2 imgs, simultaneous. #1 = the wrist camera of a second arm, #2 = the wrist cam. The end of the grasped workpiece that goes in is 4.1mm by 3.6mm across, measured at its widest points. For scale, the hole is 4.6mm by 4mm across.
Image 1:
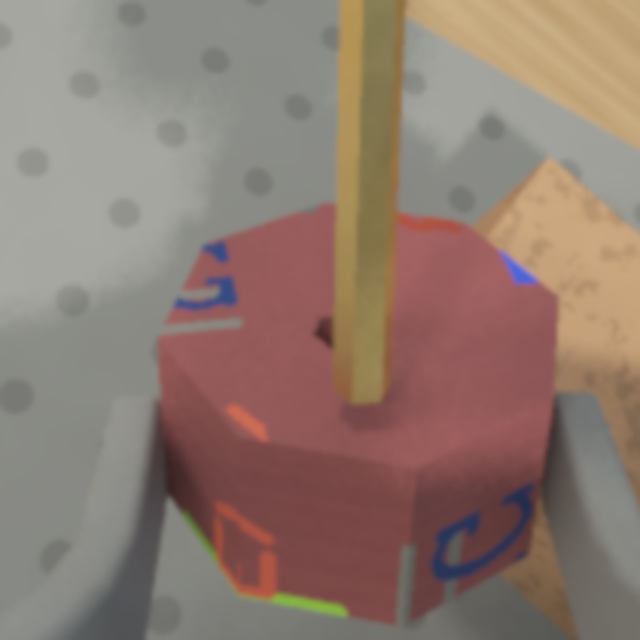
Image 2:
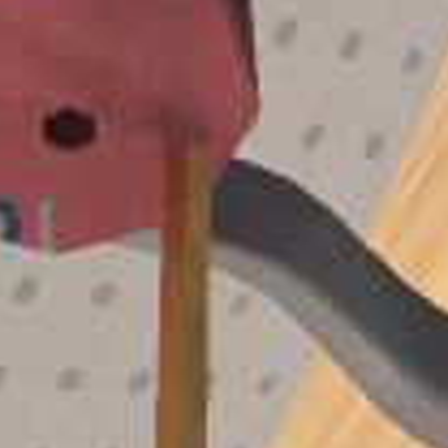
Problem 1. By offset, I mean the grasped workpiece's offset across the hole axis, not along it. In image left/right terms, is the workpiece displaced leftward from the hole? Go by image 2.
No

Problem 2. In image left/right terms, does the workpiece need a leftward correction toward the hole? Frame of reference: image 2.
Yes

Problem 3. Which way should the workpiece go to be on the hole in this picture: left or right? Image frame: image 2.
left

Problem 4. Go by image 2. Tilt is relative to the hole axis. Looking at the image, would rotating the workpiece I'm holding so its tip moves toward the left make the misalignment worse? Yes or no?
No

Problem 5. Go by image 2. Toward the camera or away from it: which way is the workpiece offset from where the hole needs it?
Away
